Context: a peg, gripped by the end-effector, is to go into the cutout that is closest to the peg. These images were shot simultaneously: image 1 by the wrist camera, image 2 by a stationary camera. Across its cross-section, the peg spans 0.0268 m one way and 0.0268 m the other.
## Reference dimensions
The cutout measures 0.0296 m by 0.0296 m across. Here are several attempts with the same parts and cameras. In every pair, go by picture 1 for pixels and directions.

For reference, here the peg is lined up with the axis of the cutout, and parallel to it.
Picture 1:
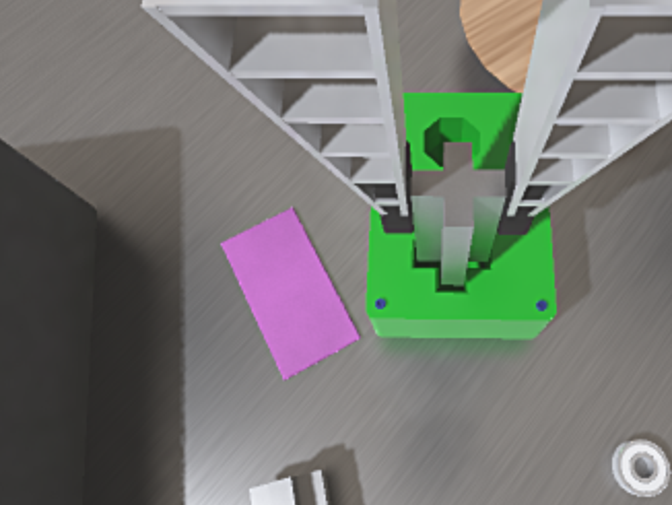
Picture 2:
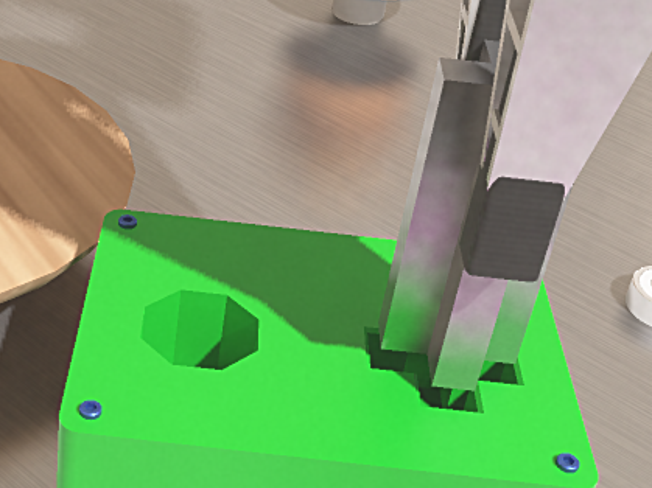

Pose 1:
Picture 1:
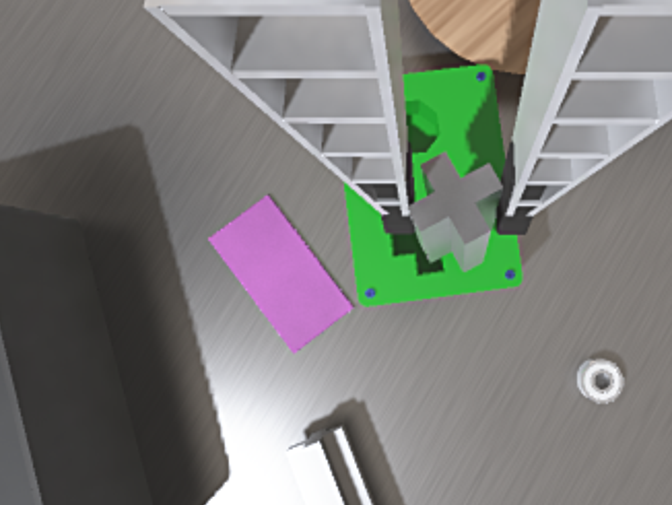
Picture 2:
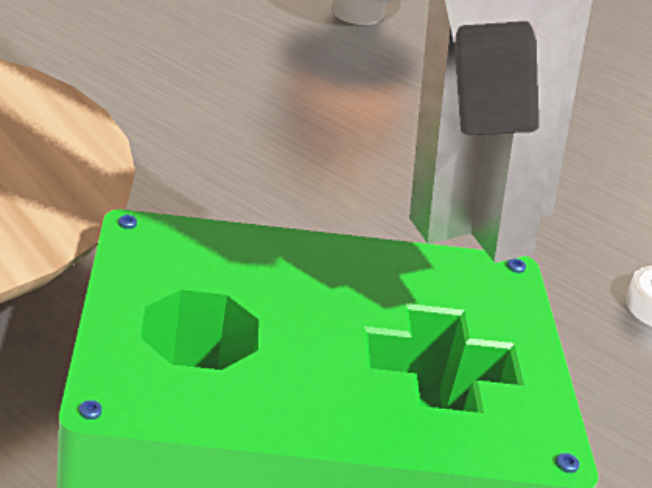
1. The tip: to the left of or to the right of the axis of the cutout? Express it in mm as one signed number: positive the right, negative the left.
+10.6

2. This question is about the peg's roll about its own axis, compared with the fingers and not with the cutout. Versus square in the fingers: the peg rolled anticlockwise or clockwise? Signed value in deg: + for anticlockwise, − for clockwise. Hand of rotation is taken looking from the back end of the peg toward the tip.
+29
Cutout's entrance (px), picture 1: (426, 238)
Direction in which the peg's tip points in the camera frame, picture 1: [0.06, 0.21, 0.98]

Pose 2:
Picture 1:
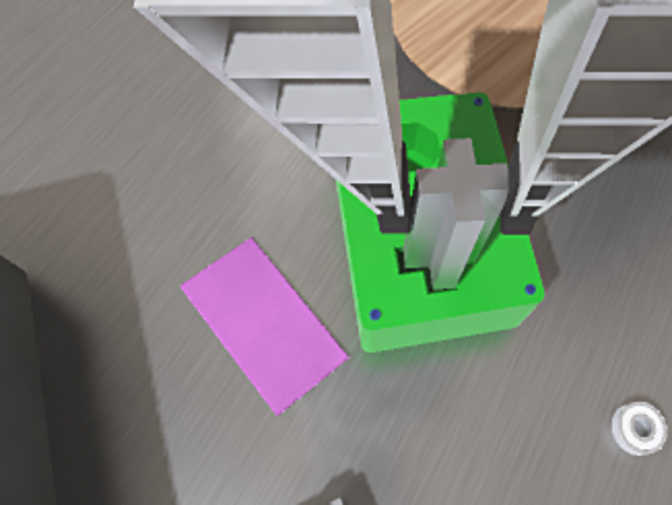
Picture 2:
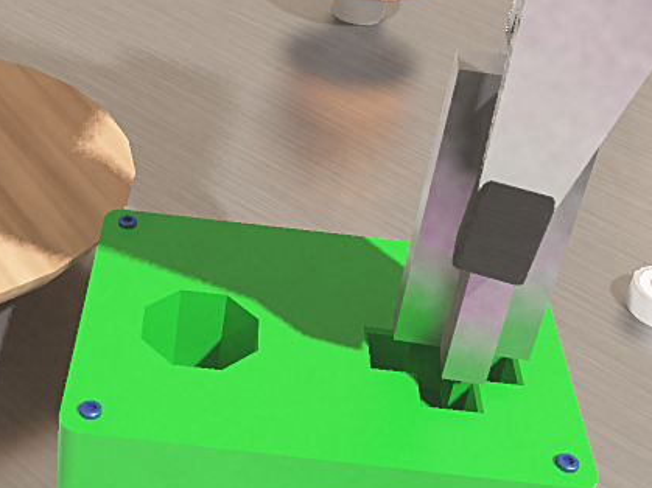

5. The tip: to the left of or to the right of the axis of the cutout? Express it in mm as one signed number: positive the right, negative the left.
+1.5

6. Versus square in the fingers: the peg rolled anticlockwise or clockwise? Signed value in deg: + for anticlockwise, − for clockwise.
+8
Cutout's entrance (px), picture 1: (435, 254)
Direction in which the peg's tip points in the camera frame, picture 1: [-0.09, 0.41, 0.91]

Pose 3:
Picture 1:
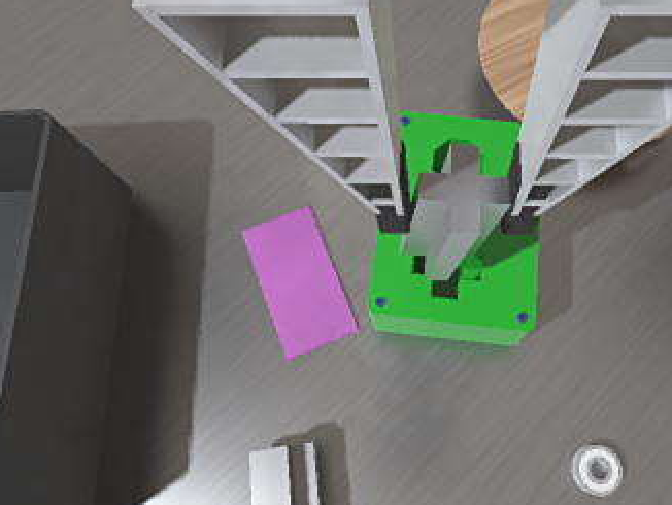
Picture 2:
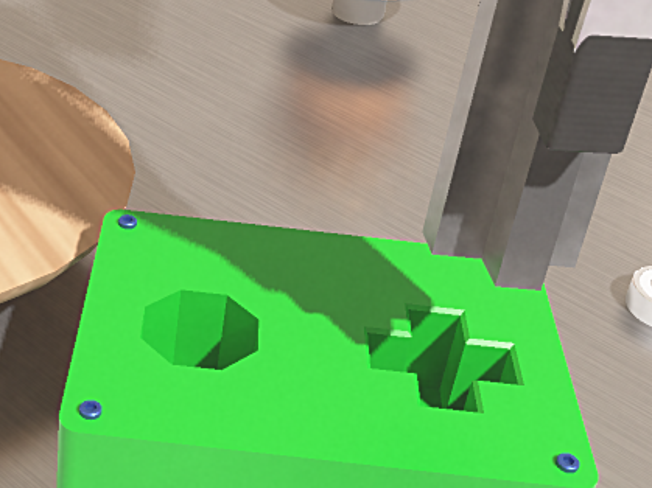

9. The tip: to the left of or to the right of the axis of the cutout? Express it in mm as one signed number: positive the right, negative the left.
-5.7

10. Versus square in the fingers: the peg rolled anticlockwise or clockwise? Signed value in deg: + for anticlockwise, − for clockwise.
0
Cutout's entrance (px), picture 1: (448, 263)
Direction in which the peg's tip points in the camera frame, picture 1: [-0.12, 0.30, 0.94]

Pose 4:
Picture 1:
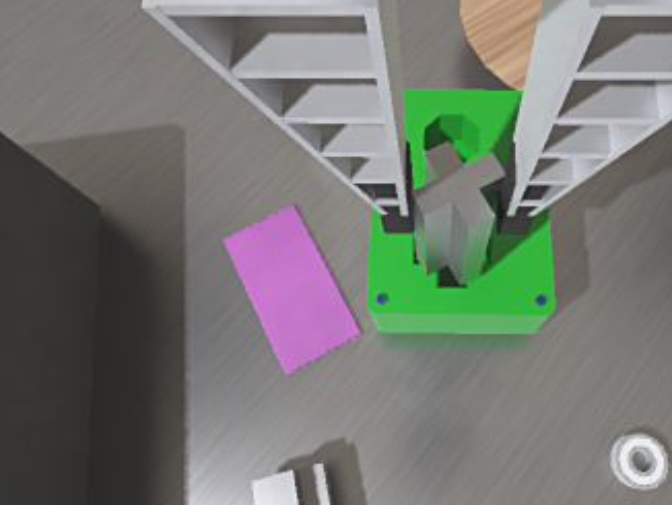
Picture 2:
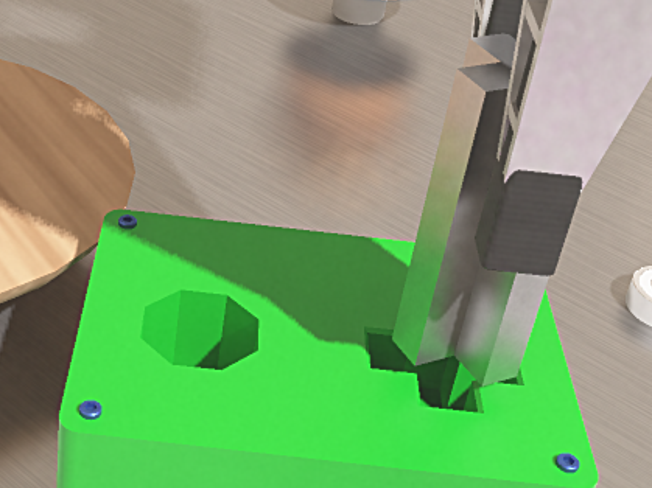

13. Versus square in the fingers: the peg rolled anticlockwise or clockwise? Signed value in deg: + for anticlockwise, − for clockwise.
+29
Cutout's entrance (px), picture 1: (452, 249)
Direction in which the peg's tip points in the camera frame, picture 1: [0.02, 0.36, 0.93]

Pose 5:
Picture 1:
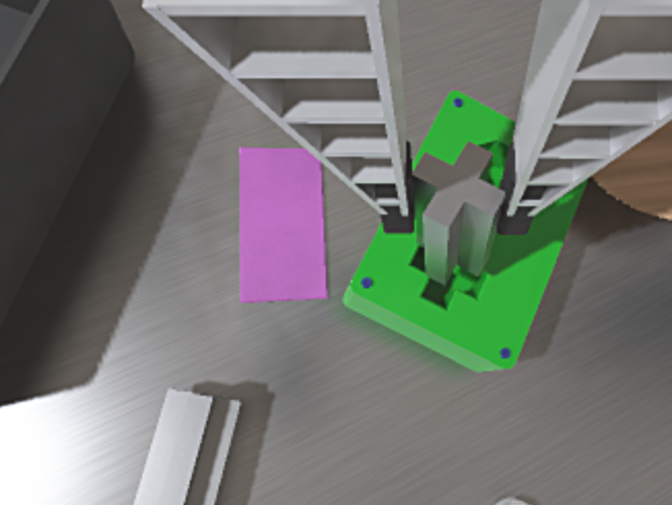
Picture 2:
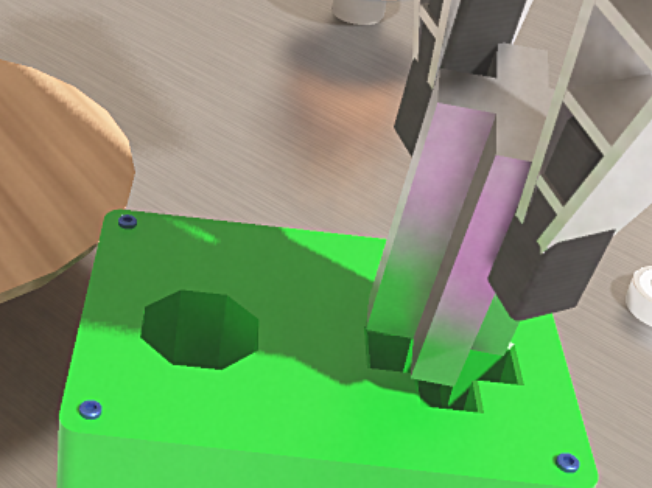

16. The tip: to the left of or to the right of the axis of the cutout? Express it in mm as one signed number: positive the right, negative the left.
-1.6

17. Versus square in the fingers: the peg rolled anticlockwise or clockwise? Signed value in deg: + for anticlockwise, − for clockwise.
-29
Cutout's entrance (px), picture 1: (449, 269)
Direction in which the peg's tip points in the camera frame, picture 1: [0.02, 0.36, 0.93]
